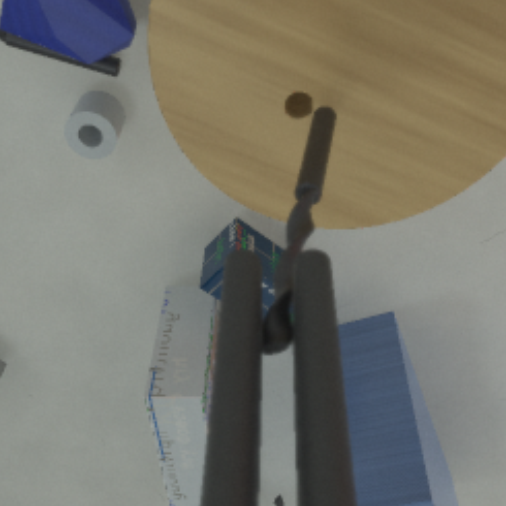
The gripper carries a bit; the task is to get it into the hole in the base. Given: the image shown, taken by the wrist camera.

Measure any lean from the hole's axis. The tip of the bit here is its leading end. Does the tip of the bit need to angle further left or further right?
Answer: Further left
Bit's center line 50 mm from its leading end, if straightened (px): (339, 225)
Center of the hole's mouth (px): (298, 105)
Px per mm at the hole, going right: 3.7
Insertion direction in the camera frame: [0.04, -0.65, 0.75]
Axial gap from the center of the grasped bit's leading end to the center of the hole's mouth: 7 mm

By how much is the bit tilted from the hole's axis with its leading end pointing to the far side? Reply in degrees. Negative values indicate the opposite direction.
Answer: -1

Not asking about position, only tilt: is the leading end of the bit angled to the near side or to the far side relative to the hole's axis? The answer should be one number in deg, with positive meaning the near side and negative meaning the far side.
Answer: +1
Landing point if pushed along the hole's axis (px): (323, 104)
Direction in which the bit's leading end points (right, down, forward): [0.20, -0.68, 0.71]
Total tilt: 10°
